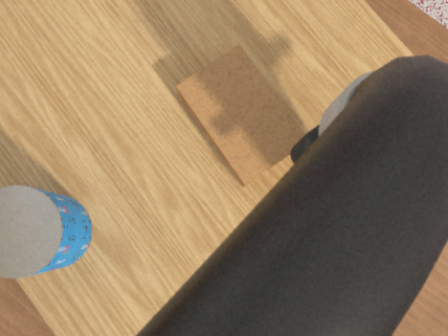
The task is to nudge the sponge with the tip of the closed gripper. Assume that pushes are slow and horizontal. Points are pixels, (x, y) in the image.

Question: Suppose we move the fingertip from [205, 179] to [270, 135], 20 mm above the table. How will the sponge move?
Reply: It slides, and turns counterclockwise by about 40° (seen from above).
